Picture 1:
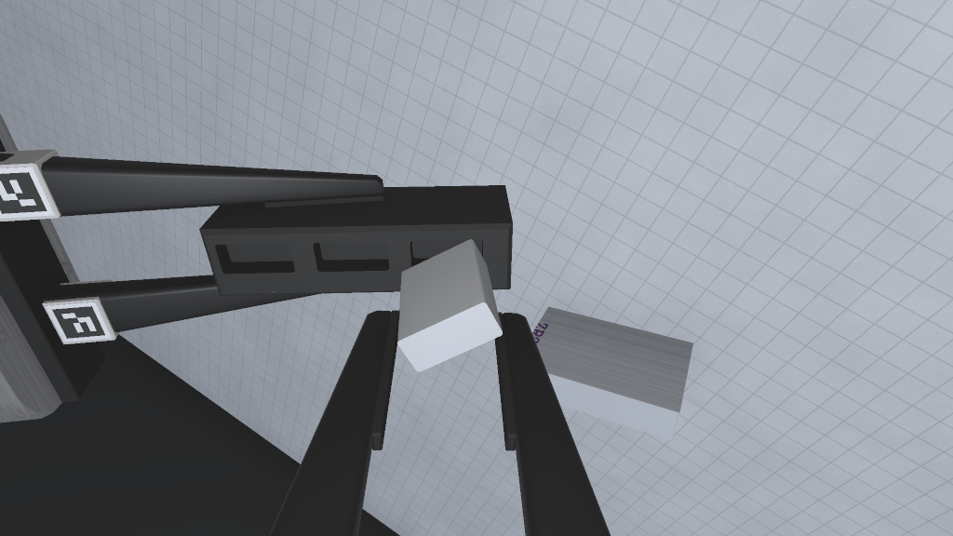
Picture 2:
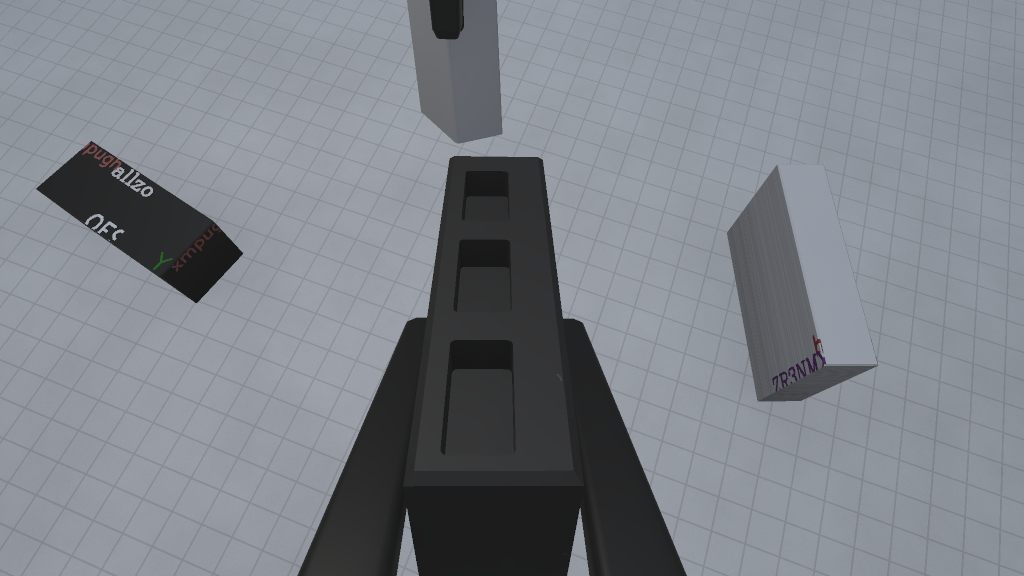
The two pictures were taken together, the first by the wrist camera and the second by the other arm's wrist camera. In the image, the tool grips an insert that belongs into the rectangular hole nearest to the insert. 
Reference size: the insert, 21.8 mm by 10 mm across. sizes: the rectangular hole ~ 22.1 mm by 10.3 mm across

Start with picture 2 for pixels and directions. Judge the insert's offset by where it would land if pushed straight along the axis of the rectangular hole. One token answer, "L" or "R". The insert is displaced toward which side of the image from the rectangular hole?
L
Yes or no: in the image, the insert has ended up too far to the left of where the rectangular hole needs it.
Yes
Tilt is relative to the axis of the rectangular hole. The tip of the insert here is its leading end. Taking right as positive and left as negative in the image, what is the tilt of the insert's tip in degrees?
3°
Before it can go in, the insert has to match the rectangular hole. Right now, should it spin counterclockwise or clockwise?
clockwise
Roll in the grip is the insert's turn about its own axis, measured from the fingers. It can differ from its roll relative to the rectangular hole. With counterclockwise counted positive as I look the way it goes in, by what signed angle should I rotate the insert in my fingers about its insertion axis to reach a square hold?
-28°
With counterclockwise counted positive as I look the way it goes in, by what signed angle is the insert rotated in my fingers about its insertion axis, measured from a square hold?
28°
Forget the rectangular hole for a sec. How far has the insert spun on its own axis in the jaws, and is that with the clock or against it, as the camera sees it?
28 degrees against the clock
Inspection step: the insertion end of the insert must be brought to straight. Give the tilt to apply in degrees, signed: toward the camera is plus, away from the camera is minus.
-4°
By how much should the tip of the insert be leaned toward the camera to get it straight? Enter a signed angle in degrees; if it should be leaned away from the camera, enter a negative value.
-4°
